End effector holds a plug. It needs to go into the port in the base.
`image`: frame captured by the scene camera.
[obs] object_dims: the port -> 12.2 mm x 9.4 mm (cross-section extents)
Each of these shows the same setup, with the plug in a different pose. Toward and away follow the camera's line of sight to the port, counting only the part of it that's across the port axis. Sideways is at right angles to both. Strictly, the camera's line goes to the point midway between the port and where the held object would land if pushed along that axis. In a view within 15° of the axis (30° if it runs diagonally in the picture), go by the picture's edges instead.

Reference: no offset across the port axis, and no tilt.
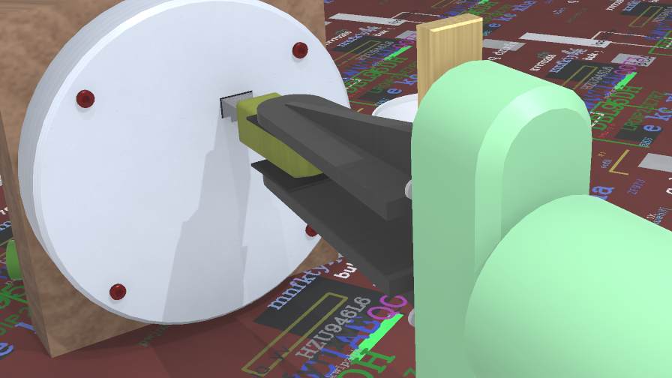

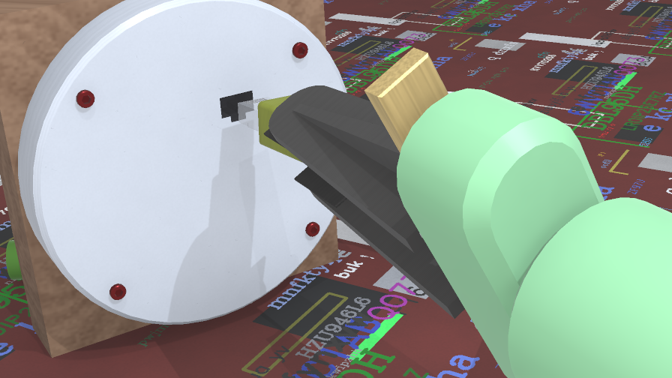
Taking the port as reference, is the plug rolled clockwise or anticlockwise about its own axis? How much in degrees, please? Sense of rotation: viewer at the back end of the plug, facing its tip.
clockwise, 4°
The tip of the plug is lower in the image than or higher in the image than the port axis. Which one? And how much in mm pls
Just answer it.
higher, 1 mm
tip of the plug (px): (252, 109)
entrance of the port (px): (237, 104)
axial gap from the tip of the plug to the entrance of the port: 8 mm

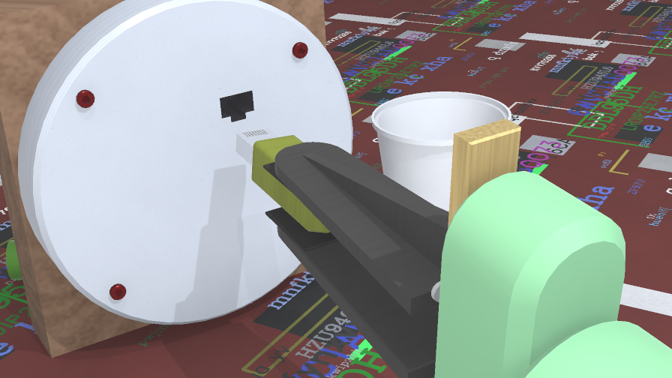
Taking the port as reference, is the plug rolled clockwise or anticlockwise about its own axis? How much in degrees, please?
clockwise, 6°
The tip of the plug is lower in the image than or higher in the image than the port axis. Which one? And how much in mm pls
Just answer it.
lower, 7 mm
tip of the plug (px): (251, 139)
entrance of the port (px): (237, 104)
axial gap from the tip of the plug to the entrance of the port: 11 mm

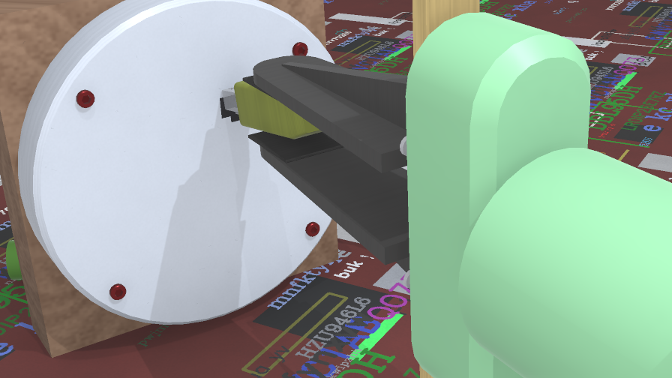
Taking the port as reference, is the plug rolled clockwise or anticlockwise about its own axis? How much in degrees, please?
0°
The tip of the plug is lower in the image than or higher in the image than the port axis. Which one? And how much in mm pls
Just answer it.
higher, 3 mm
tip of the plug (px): (239, 96)
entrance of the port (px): (237, 104)
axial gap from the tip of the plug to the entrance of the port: 1 mm

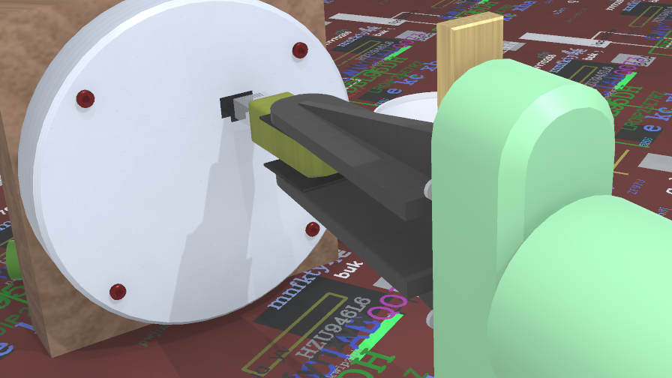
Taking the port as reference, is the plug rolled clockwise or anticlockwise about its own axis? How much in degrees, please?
0°
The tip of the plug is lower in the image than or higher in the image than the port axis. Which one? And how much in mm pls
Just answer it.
higher, 2 mm
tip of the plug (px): (249, 104)
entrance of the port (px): (237, 104)
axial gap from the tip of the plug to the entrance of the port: 5 mm

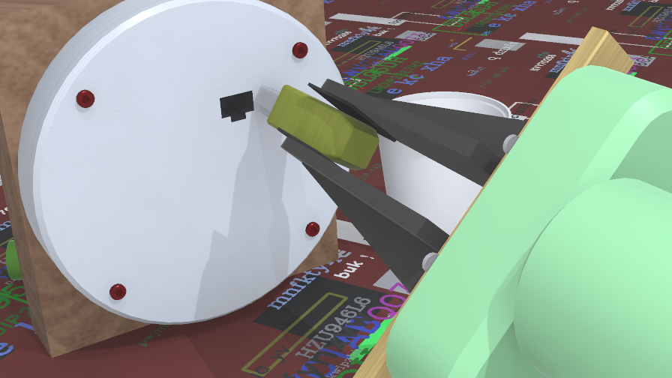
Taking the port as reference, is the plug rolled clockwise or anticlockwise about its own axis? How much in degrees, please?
clockwise, 34°
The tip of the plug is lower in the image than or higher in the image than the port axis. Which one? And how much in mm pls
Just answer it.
higher, 7 mm
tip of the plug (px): (270, 99)
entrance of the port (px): (237, 104)
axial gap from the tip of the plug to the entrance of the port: 1 mm
